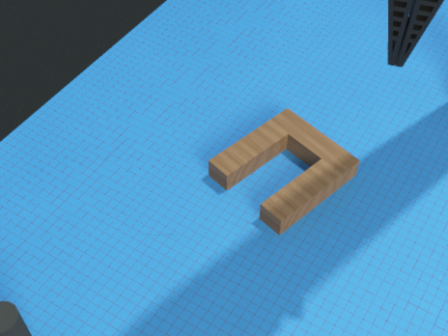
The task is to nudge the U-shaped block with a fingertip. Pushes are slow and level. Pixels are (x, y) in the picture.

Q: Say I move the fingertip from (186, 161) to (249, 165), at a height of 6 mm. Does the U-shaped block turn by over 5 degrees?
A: Yes.
